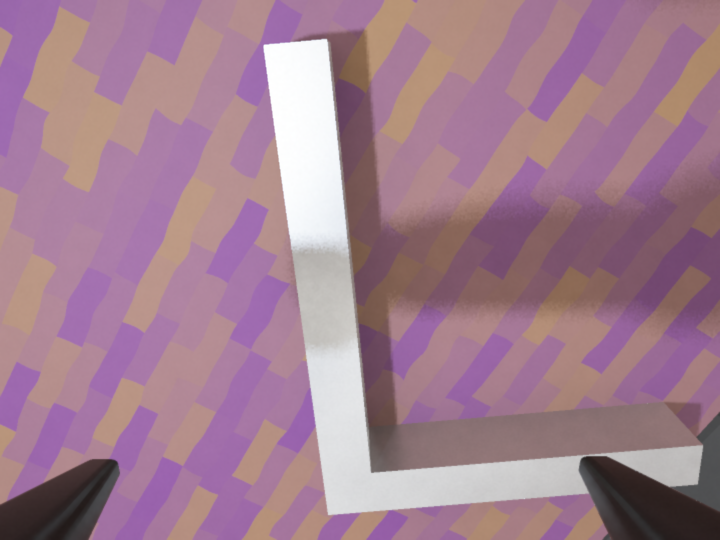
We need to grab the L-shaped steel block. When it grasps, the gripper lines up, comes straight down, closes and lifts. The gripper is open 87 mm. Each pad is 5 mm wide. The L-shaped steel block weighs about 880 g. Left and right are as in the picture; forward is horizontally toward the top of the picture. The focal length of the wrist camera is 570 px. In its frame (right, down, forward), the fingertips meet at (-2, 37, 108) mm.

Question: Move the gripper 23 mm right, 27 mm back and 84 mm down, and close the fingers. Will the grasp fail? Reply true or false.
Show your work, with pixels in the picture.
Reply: Open fingertips: (290, 367) and (543, 366)
Their height above the table: 11 mm
Way in: clear.
The fingers overlap it by 15 mm from their tips.
Width at the pads: 16 mm
Once gripped, the pads press on it about 5° from head-on.
Weight: about 880 g
Center of mass: (417, 367), 27 mm horizontally from the middle of where it's gripped
The pads can hold that.
Answer: false

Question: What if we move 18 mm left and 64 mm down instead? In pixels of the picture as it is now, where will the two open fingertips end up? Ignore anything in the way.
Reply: (141, 323) and (438, 322)
